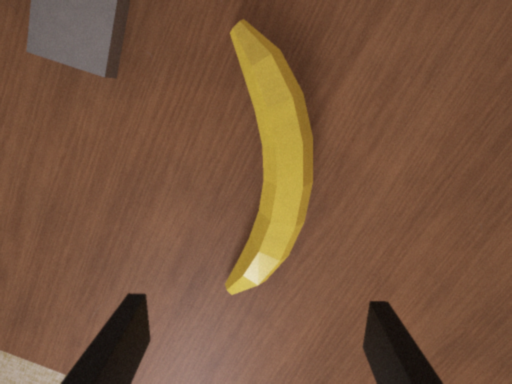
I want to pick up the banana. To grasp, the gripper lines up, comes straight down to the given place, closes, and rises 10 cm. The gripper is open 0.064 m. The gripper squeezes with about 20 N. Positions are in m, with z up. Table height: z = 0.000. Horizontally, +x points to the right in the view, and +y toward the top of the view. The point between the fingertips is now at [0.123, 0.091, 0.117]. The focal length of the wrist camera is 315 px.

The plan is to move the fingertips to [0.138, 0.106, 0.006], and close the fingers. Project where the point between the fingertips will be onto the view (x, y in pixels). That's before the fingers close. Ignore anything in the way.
[284, 176]

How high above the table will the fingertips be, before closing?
0.006 m

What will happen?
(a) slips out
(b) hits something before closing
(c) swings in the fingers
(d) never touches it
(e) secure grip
e
